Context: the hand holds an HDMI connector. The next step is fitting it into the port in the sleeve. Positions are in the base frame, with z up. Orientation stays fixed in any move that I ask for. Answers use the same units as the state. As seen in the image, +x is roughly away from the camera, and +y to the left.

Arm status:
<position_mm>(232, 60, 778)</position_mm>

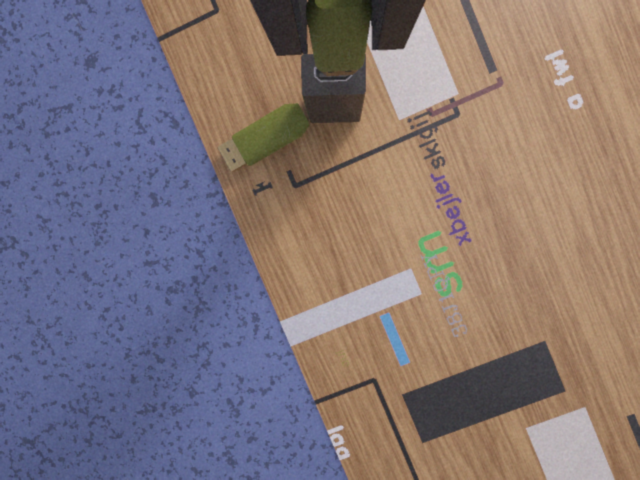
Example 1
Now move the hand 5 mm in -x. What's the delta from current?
(-5, 0, 0)
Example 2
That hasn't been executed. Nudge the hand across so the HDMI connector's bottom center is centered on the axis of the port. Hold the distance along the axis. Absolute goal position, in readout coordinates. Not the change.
(234, 63, 778)
